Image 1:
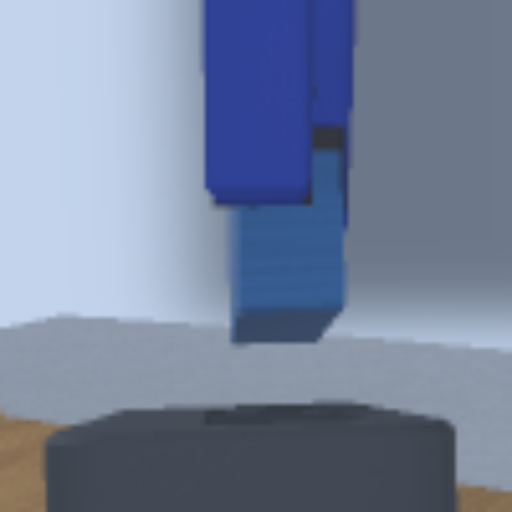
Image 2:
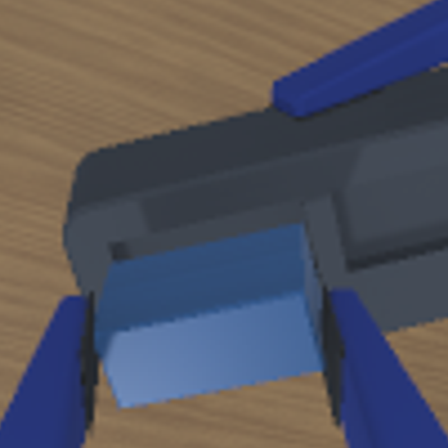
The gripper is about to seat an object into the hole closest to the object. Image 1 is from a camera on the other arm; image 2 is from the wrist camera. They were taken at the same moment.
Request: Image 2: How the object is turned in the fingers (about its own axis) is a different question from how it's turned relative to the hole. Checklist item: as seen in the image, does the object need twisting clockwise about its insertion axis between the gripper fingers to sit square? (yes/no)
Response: Yes

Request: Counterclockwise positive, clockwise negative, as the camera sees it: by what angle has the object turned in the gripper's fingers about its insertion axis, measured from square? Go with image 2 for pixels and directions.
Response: 15°

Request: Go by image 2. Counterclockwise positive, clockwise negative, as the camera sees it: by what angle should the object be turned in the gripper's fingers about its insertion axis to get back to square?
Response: -15°

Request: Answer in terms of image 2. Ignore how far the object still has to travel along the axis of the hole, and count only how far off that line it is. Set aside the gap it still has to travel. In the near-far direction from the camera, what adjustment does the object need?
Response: Move it farther from the camera.

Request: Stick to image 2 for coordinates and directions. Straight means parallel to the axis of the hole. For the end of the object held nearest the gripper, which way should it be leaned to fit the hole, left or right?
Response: right
